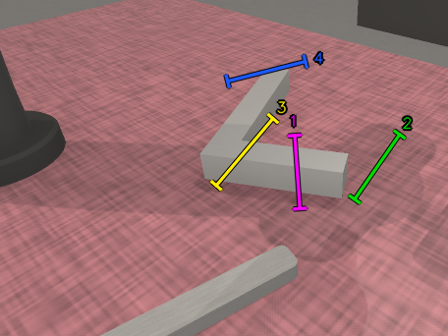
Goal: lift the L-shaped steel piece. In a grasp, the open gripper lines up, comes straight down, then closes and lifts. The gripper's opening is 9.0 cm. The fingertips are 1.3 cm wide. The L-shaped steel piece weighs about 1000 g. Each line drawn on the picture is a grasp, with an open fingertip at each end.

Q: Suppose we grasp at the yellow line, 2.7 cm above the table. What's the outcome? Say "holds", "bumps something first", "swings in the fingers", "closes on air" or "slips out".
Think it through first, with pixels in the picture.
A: Open fingertips: [216, 185] and [273, 118]
Way in: clear.
Between the pads: nothing. They close 0.4 cm short of it.
Answer: closes on air
